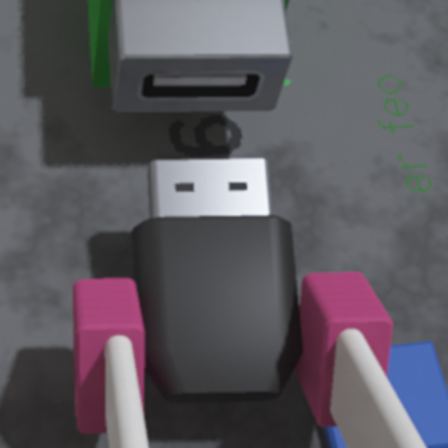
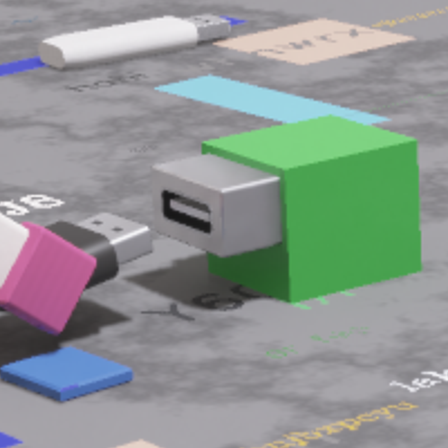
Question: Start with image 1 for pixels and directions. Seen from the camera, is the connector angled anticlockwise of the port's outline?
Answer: Yes
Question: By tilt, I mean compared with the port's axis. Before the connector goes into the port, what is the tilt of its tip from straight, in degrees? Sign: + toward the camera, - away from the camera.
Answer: +9°
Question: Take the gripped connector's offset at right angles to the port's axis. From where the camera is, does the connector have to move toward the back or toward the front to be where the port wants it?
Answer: front
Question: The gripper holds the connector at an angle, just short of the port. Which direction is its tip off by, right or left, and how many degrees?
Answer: Right, 2 degrees
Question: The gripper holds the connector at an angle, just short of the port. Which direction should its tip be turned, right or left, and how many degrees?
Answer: Left, 2 degrees
